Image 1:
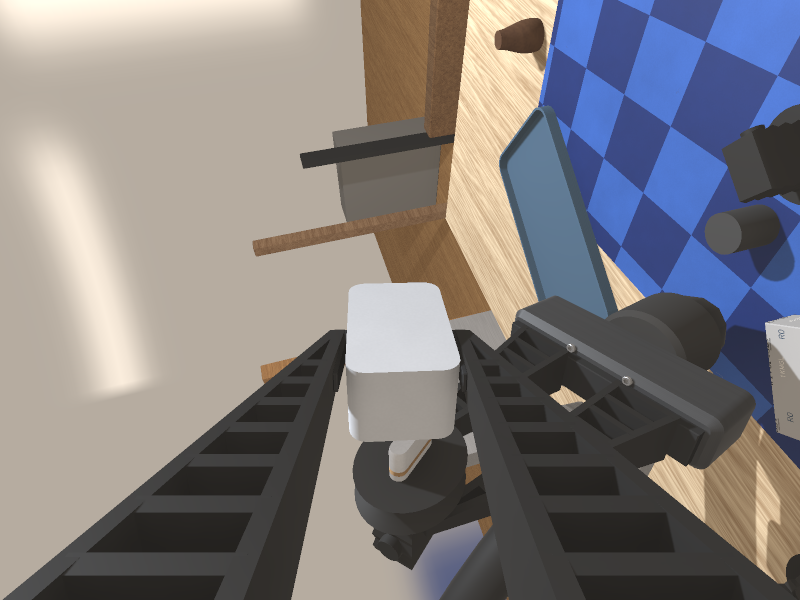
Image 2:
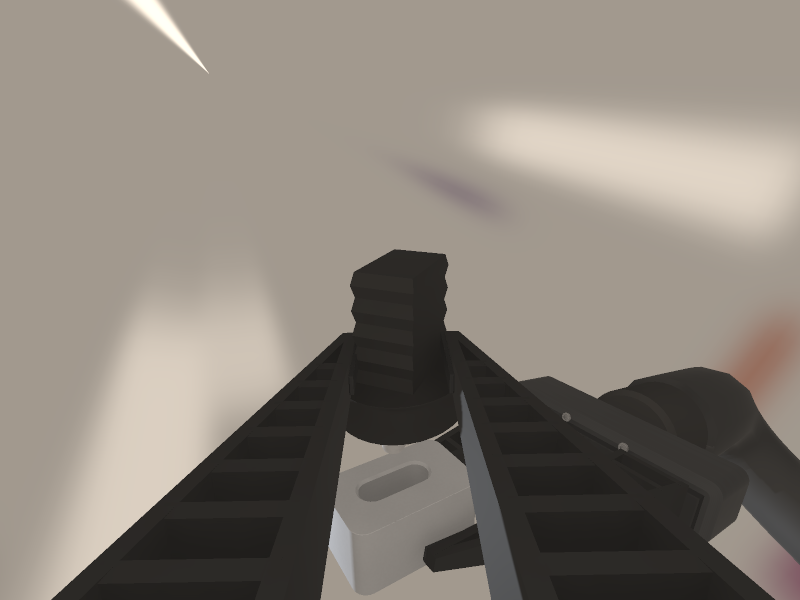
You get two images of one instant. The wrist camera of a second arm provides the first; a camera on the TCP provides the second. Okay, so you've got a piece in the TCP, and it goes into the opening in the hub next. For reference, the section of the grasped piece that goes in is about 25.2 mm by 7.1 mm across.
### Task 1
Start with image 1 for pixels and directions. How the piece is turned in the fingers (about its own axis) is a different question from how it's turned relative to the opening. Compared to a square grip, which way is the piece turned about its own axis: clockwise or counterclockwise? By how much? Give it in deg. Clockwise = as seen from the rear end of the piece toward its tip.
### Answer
23.2° clockwise
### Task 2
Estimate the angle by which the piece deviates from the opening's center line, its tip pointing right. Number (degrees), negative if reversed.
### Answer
-1.4
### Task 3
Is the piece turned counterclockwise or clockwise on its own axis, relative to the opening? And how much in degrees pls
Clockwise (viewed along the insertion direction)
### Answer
36.0° counterclockwise
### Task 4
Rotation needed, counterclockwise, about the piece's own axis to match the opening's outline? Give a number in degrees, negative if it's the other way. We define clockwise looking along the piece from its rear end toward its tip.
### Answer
-36.0
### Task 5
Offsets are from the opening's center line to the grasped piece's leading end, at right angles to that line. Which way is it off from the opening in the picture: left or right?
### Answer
Right
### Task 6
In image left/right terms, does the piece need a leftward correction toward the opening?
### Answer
Yes
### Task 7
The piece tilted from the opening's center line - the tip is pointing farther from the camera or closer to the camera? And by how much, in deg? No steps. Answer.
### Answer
0.2° closer
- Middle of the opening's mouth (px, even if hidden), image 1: (392, 381)
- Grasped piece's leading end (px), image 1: (411, 432)
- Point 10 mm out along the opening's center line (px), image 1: (392, 403)
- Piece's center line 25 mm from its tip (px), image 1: (411, 477)
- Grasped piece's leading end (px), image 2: (403, 432)
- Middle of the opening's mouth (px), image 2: (394, 479)
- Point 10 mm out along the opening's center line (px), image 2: (393, 457)
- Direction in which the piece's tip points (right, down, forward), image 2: [0.01, 0.94, 0.34]
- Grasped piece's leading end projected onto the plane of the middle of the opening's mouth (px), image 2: (404, 491)
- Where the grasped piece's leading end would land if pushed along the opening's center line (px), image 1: (412, 381)
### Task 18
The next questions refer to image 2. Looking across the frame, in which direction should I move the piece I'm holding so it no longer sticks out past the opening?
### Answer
To the left.
